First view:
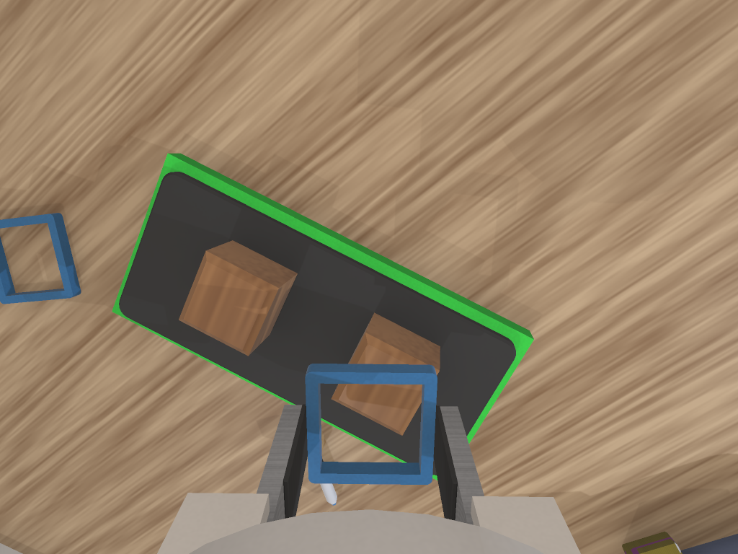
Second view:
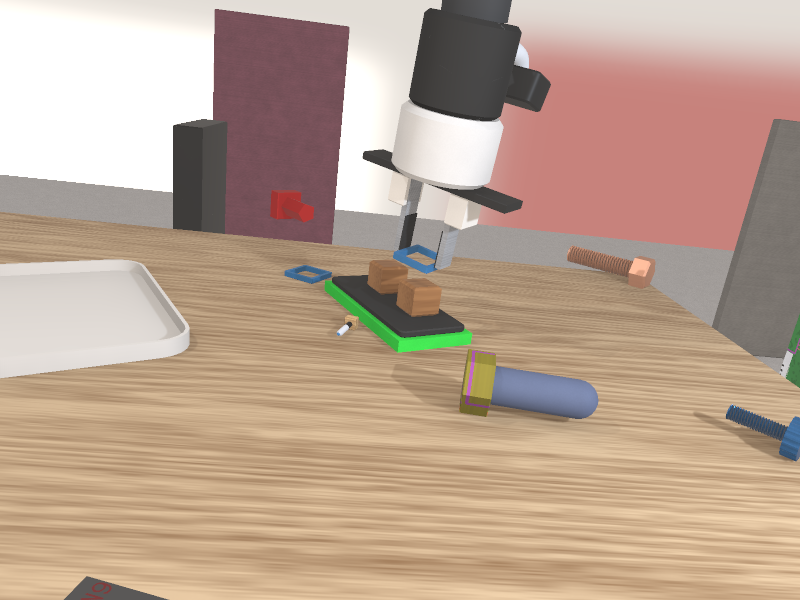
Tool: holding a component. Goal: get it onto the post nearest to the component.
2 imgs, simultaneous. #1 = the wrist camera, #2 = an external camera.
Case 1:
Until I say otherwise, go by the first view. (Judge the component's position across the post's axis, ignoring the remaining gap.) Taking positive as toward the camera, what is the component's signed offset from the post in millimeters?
-1.4 mm

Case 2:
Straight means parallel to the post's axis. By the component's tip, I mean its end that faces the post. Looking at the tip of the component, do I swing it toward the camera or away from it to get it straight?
Away

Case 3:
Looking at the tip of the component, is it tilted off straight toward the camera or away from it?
Toward

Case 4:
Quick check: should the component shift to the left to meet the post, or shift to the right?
It should shift to the right.

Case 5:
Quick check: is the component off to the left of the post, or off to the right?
It's off to the left.

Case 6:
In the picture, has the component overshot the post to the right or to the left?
It has overshot to the left.

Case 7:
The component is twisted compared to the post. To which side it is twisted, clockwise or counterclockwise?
Counterclockwise

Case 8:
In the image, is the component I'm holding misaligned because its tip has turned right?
No
